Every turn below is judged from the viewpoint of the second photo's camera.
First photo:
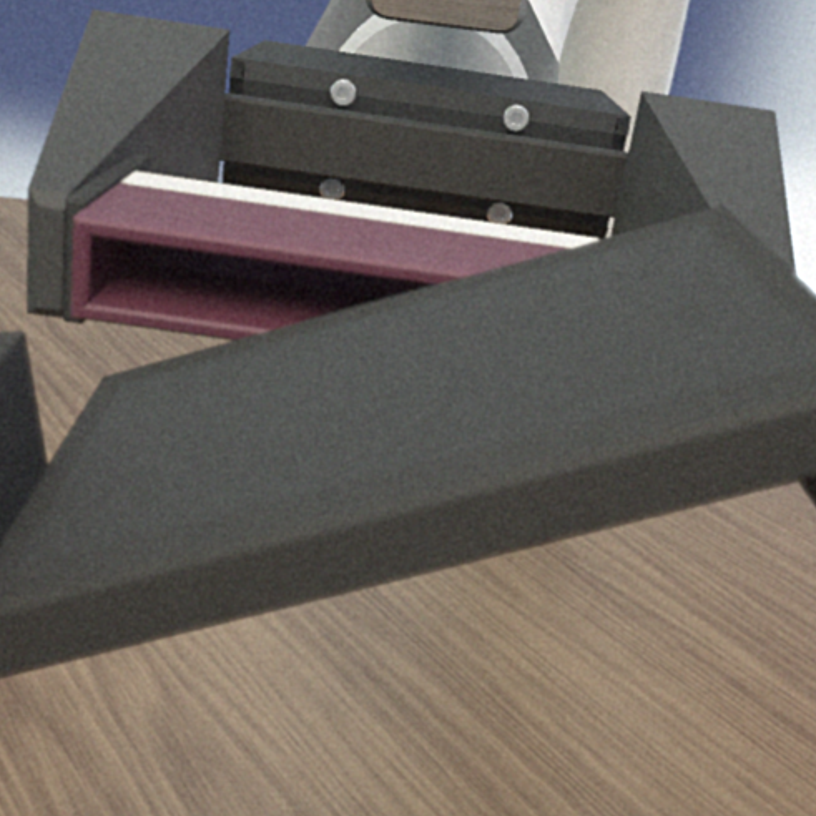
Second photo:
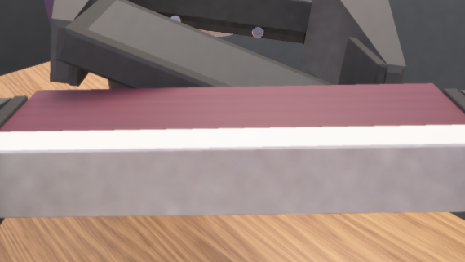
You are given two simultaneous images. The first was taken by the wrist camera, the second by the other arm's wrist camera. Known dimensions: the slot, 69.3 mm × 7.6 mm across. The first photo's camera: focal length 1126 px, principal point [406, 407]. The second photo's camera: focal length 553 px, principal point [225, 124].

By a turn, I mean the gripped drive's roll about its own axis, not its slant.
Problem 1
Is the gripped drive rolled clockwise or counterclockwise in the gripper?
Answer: Clockwise
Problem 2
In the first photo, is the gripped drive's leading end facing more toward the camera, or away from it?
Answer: Away
